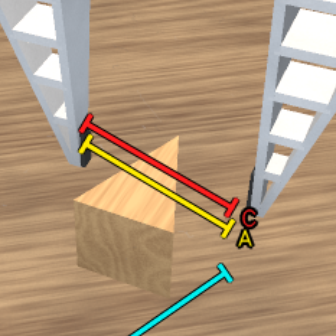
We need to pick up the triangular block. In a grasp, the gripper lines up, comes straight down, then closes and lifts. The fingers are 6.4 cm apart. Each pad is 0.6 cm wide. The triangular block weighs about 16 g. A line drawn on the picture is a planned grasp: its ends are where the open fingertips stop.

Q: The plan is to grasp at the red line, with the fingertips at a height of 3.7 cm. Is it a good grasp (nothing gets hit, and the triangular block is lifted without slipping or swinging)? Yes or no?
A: No
